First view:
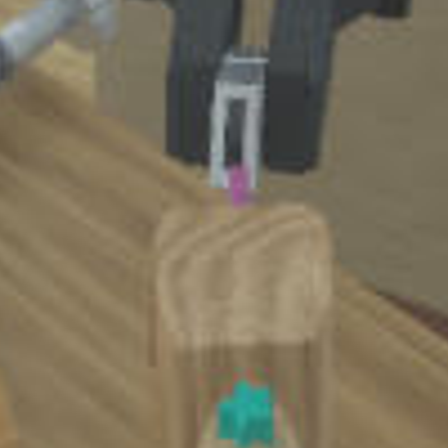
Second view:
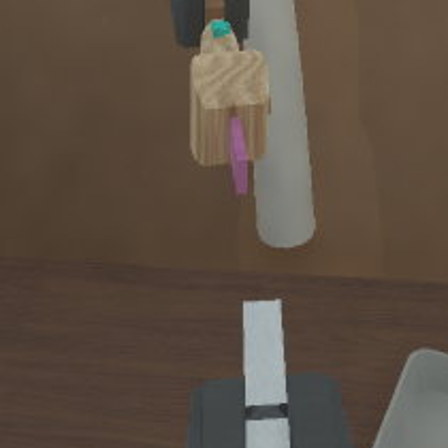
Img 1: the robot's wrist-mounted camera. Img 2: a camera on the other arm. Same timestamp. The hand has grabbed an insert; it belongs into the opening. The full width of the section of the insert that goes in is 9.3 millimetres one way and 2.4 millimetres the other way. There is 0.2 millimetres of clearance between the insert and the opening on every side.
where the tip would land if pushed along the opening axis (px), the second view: (246, 320)
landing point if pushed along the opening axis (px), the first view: (254, 137)
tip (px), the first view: (238, 198)
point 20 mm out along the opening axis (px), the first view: (220, 181)
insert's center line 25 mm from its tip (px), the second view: (228, 99)
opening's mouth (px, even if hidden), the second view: (261, 319)

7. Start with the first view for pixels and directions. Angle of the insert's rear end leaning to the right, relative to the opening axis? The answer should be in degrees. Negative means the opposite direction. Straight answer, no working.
11

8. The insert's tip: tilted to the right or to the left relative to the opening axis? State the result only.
left
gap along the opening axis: 25.8 mm

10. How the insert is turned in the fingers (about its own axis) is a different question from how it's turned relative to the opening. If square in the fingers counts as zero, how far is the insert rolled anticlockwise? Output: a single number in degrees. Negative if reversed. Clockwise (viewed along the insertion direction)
0

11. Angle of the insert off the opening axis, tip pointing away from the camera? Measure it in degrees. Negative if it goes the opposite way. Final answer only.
-14

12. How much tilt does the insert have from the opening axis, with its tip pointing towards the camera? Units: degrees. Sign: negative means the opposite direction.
14

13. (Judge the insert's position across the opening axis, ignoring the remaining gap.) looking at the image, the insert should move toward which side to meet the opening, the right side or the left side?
the left side

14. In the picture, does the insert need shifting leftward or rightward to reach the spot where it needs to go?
It needs shifting leftward.
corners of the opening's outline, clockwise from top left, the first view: (227, 98), (245, 99), (241, 172), (223, 171)
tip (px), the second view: (242, 177)
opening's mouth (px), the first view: (234, 135)
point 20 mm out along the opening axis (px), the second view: (256, 204)

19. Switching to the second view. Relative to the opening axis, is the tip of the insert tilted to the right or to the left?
right

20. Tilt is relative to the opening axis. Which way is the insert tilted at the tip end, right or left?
Right
